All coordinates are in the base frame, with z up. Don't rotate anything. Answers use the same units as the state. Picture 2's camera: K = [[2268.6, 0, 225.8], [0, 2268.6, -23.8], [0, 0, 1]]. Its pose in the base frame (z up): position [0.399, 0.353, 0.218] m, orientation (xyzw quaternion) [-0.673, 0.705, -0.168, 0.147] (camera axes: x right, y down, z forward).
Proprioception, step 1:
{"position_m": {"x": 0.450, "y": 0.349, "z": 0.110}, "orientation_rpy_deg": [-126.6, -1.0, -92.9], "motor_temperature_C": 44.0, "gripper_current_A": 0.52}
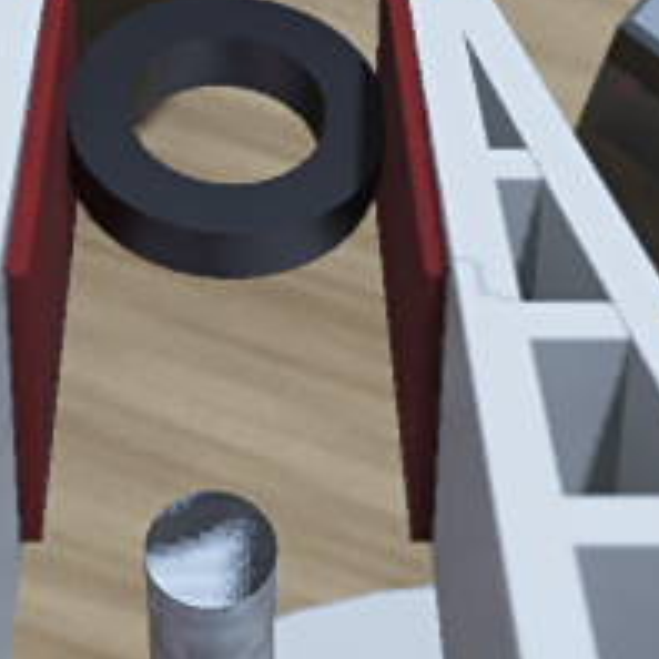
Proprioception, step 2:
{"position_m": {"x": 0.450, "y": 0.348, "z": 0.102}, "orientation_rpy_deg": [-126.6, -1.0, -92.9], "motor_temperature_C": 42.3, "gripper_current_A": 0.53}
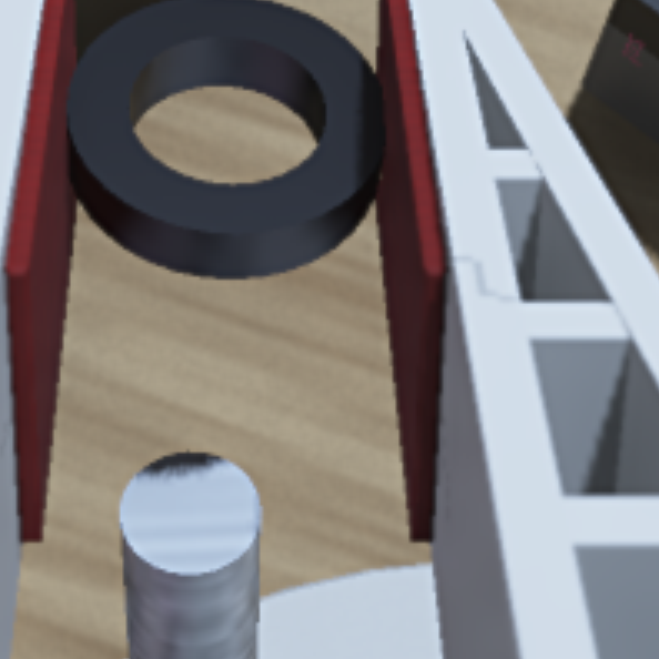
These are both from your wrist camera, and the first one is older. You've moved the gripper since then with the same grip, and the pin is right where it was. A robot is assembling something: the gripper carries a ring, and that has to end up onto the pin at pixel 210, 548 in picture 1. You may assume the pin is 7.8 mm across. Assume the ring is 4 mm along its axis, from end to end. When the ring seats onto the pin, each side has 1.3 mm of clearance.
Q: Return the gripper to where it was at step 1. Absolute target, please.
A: {"x": 0.450, "y": 0.349, "z": 0.110}
